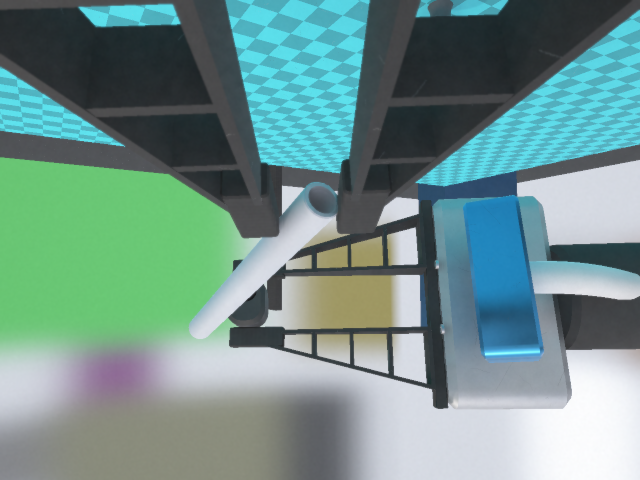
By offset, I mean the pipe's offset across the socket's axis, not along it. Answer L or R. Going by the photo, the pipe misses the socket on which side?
L
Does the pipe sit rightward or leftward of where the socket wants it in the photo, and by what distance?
Leftward, 16.8 mm
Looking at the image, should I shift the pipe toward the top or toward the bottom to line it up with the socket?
Shift it toward the top of the image.
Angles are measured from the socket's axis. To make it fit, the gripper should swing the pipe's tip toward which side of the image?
Right
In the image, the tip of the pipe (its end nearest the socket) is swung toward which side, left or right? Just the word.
left
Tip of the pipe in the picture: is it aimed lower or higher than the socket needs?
lower
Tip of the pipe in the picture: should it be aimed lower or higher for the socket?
higher
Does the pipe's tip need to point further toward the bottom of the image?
No
